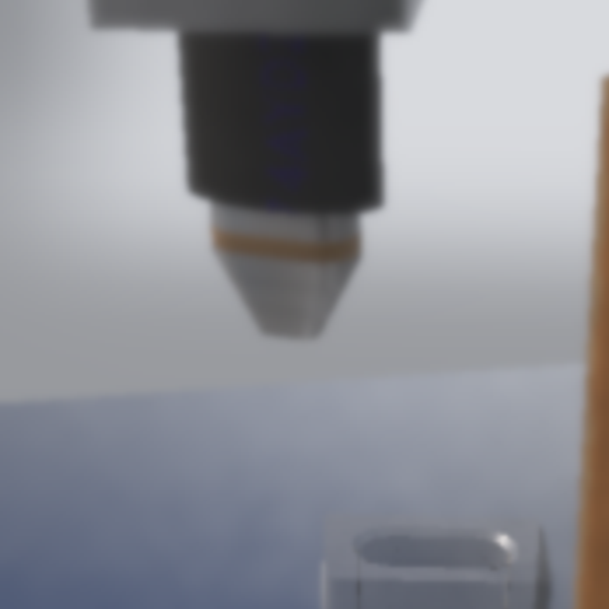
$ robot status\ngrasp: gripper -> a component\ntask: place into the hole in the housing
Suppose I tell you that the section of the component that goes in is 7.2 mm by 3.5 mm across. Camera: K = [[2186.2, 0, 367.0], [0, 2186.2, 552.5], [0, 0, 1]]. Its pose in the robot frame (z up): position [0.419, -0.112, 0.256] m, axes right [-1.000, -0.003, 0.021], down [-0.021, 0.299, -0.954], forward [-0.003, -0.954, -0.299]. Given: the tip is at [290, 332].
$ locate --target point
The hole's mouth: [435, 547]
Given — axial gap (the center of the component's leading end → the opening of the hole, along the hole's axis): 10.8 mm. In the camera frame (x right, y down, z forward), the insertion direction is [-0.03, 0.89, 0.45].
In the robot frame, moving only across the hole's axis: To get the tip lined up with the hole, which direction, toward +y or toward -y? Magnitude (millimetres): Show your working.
Move to the right ≈ 7.3 mm, along [-1.00, 0.00, -0.01]
Move away from the viewer ≈ -0.3 mm, along [-0.01, -0.99, 0.16]
y: 7.3 × 0.0 + -0.3 × -0.99 = 0.3 mm
Final answer: +y, 0.3 mm

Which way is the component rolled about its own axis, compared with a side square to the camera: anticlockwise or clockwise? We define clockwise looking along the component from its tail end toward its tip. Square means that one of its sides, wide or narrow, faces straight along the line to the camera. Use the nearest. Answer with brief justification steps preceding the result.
Across its tip, its midline runs from [261, 328] to [319, 336]
Square to the camera, that would run from [258, 333] to [322, 330]
So it's rolled about 24° clockwise
Final answer: Clockwise

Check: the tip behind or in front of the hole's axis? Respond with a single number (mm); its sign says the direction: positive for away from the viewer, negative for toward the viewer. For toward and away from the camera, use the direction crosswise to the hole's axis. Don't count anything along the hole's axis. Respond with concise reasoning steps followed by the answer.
Tip at [290, 332], hole at [435, 547]
Gap along the axis ≈ 10.8 mm
Pushed straight in, it lands at [287, 539]
Its miss has a component of 3.0 px away from the viewer
Scale that way ≈ 9.01 px/mm
Offset = 3.0 / 9.01 = 0.3 mm
Final answer: 0.3

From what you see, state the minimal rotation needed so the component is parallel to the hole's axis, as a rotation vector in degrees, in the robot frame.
[2, -3, 1]

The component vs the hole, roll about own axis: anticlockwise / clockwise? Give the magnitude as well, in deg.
Clockwise, 22 degrees

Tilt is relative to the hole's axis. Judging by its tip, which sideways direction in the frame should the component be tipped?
Left

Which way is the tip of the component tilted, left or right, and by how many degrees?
Right, 3 degrees

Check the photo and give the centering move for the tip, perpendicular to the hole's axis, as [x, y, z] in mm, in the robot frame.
[-7.3, 0.4, -0.1]

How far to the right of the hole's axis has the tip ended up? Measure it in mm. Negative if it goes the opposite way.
-7.3

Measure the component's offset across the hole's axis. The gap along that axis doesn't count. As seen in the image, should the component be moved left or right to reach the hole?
Right

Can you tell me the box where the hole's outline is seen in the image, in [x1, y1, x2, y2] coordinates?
[360, 529, 510, 565]

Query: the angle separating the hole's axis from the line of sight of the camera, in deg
64 degrees

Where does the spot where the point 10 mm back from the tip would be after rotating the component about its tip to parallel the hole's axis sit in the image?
[293, 122]

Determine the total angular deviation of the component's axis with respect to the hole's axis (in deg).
4 degrees
